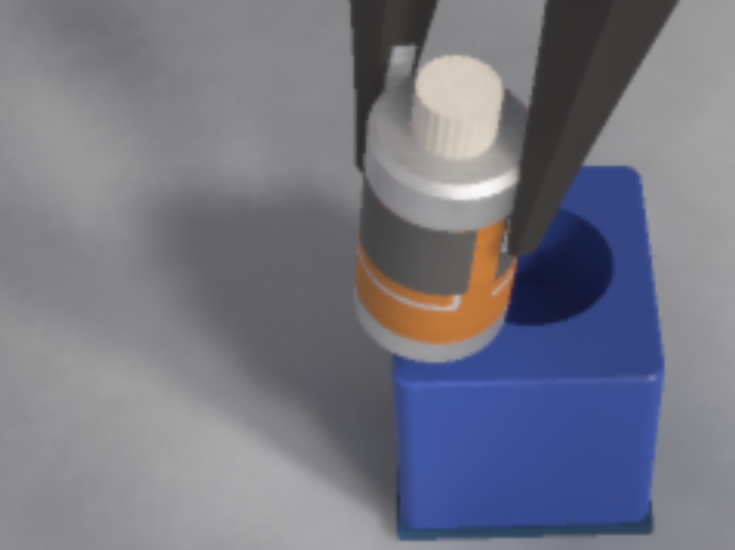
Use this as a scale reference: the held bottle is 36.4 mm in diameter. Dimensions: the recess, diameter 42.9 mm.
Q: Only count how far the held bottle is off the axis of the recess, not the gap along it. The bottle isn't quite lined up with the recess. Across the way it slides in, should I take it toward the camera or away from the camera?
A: away

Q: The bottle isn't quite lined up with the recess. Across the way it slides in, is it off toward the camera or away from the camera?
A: toward

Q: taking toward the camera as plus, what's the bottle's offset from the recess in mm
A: +27 mm

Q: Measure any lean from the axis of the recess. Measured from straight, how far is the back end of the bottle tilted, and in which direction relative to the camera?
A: 6°, toward the camera

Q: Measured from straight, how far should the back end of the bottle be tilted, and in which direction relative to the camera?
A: 6°, away from the camera

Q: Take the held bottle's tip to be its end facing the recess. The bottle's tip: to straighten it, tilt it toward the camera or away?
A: Toward, by 6°.

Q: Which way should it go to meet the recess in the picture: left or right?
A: Right

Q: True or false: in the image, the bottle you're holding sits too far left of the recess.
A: True

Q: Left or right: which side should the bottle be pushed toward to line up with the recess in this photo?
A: right

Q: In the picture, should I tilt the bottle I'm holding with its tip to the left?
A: No
